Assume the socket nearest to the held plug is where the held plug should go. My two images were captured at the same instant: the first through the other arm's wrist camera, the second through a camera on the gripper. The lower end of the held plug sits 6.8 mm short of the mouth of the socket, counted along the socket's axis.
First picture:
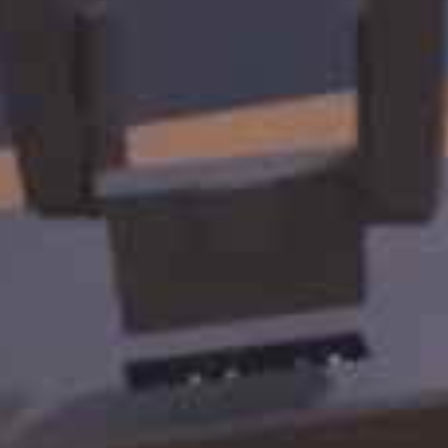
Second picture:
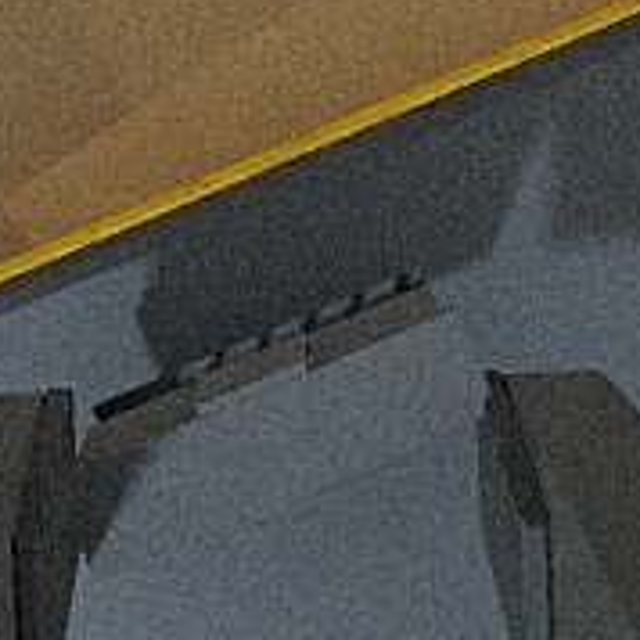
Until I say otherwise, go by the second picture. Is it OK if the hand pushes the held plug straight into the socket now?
Yes. It's lined up and straight, so guide it straight in.
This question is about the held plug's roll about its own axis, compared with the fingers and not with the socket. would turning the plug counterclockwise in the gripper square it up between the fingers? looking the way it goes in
no
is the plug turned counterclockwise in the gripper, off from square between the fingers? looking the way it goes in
yes
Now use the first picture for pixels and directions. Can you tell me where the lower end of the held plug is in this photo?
[243, 309]
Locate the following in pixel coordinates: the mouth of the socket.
[248, 360]
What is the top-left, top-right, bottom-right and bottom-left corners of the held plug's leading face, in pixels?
[118, 311], [355, 281], [368, 306], [124, 338]
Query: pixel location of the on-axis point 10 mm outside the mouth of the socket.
[241, 284]
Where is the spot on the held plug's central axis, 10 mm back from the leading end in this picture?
[236, 230]
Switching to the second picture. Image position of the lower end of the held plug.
[274, 396]
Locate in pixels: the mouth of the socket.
[274, 380]
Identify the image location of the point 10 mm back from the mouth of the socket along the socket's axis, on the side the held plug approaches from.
[275, 404]
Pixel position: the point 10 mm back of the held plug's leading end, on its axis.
[275, 423]
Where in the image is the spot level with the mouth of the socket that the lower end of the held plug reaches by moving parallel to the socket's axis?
[274, 380]
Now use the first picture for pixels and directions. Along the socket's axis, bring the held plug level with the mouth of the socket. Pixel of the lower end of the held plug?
[248, 360]
